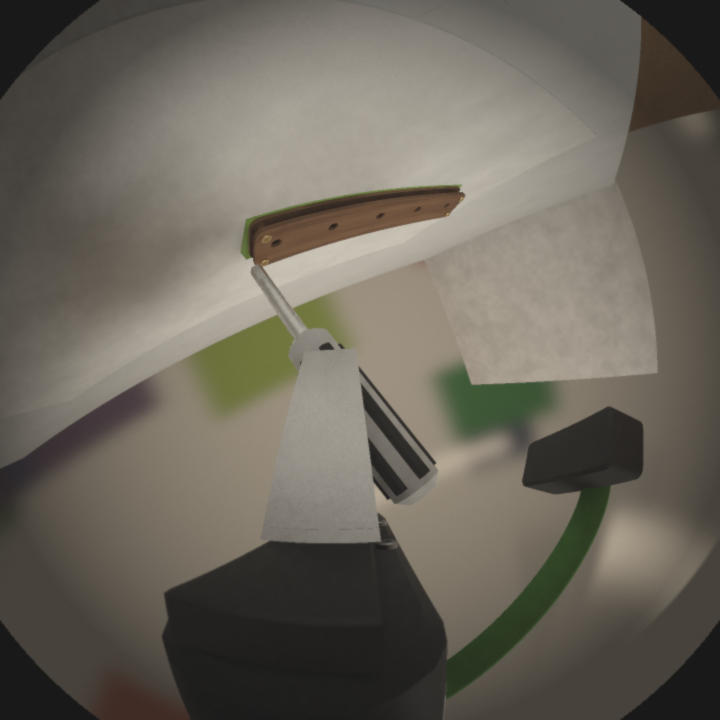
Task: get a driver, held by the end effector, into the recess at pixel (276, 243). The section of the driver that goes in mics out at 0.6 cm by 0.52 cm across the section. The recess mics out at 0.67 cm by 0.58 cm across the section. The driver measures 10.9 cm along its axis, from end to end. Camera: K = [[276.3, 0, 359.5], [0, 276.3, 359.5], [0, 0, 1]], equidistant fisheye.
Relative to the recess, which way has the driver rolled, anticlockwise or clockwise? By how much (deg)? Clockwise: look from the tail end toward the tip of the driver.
Hard to tell from this view: probably between 10 degrees clockwise and 25 degrees anticlockwise. A closer look or another angle would help.
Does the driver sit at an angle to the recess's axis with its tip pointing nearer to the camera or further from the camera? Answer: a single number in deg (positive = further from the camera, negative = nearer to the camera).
19
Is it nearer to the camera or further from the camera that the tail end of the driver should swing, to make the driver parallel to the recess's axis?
Further
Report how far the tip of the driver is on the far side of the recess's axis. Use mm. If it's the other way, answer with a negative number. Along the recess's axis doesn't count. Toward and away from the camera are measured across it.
-20
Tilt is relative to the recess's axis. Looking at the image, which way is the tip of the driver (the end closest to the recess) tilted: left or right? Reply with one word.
left
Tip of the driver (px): x=255, y=269
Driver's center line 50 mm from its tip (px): x=312, y=349
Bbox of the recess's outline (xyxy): [271, 239, 281, 247]
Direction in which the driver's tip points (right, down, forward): [-0.59, -0.73, 0.35]
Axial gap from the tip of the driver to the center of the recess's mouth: 19 mm
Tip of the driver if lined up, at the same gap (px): x=291, y=271
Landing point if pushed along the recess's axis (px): x=240, y=238
